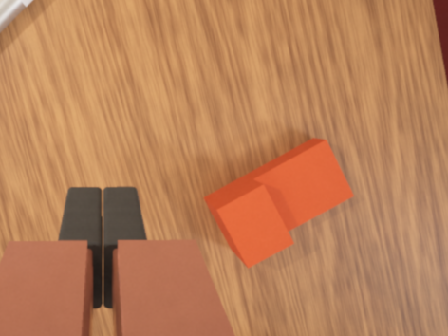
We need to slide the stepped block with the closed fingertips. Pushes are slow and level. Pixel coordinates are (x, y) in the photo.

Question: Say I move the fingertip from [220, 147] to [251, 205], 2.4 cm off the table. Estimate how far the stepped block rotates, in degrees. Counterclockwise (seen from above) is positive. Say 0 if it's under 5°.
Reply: 24

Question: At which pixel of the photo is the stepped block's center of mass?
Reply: [269, 204]
